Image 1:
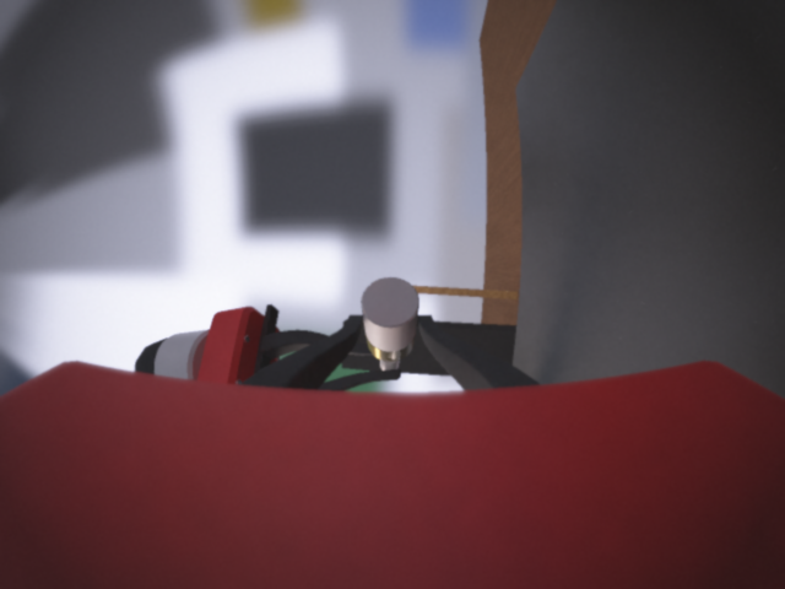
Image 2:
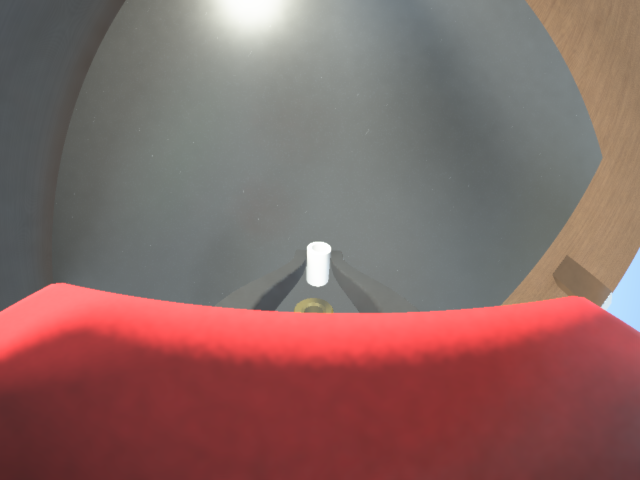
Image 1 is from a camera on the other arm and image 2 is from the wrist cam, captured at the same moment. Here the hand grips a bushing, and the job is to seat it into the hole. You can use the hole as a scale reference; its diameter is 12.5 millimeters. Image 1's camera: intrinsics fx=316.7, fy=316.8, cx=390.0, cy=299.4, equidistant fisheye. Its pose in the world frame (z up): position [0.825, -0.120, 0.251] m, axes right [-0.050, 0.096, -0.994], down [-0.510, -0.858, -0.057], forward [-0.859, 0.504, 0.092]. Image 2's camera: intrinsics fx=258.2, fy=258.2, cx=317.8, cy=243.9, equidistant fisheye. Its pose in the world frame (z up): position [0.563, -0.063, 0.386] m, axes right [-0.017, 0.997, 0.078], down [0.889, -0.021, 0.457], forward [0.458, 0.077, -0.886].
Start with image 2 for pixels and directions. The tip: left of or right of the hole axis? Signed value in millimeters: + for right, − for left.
1.8

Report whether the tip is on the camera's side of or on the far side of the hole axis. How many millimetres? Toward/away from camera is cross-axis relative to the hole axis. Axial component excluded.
camera's side, 0.5 mm
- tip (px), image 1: (390,353)
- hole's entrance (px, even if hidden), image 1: (390,339)
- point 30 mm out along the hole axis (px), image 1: (390,359)
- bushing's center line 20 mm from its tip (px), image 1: (389,363)
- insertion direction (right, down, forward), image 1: [-0.01, -0.51, -0.86]
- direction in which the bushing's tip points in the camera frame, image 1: [0.02, -0.48, -0.88]
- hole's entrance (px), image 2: (313,310)
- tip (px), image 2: (317,279)
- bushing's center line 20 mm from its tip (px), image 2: (319,249)
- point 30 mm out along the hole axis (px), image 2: (314,272)
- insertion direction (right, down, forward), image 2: [-0.02, 0.87, 0.50]
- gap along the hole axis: 25.6 mm
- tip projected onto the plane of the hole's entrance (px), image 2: (316,311)
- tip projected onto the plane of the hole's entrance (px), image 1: (389,336)
